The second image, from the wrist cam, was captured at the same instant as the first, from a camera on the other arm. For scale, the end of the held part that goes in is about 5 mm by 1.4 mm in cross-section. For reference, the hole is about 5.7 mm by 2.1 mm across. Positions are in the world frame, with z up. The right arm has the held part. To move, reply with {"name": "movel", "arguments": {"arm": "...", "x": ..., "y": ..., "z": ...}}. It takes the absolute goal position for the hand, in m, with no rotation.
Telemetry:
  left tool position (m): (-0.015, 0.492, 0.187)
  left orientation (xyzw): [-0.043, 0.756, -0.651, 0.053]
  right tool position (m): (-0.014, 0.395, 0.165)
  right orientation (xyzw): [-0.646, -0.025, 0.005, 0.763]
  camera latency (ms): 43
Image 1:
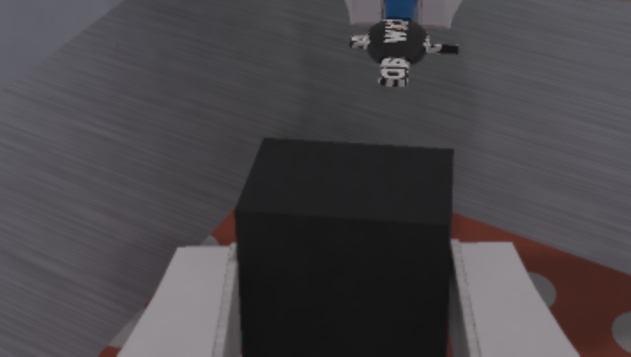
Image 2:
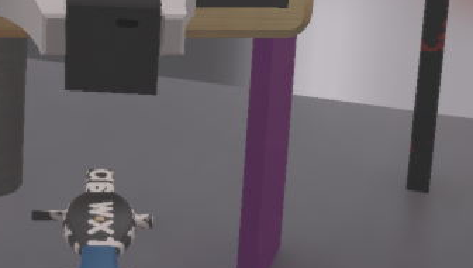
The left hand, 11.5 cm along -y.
{"name": "movel", "arguments": {"arm": "left", "x": -0.015, "y": 0.377, "z": 0.187}}
